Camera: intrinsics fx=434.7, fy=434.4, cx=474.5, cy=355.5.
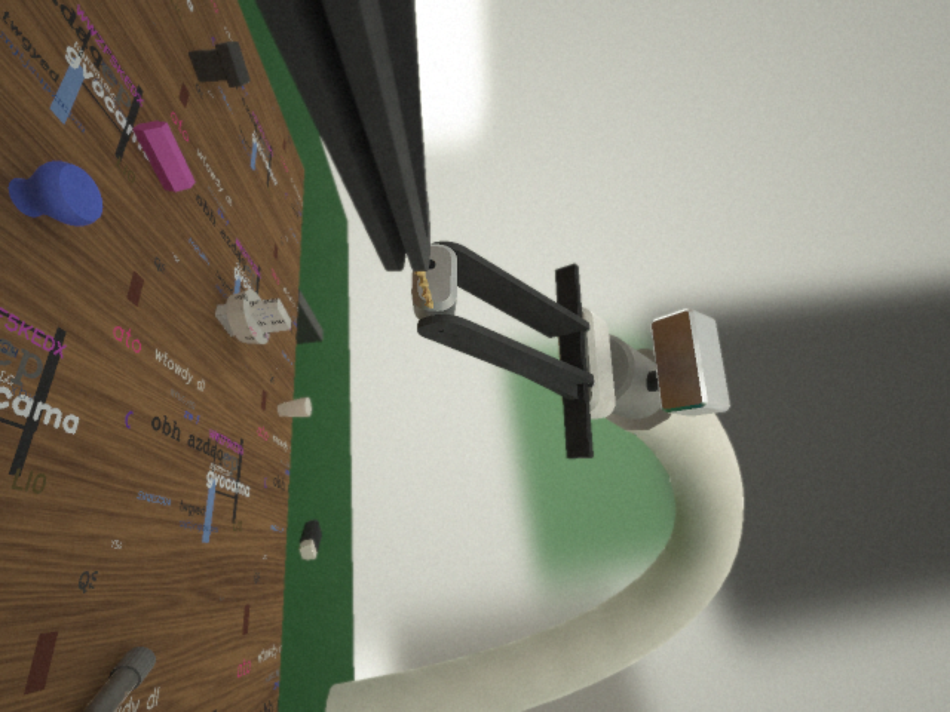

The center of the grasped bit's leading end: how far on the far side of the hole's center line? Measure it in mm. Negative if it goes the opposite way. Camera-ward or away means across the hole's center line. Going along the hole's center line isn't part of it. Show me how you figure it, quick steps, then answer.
Leading end at (429, 305), hole at (430, 264)
Gap along the axis ≈ 0.3 mm
Pushed straight in, it lands at (429, 306)
Its miss has a component of 41.9 px toward the camera
Scale that way ≈ 2.52 px/mm
Offset = 41.9 / 2.52 = 16.6 mm
Answer: -16.6
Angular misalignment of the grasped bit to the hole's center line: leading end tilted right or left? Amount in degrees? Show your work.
Leading end at (429, 305)
20 mm back along its center line: (422, 280)
If it were straight, that would be at (428, 280)
The difference has a component of 6.0 px left
At about 3.24 px/mm, that's 6.0 / 3.24 = 1.9 mm
Its rear end leans asin(1.9 / 20) = 5° that way, so its leading end points right
Answer: Right, 5°
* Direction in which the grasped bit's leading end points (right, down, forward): [0.01, 0.29, 0.96]
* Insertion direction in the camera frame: [-0.08, 0.29, 0.95]
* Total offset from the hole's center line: 16.6 mm
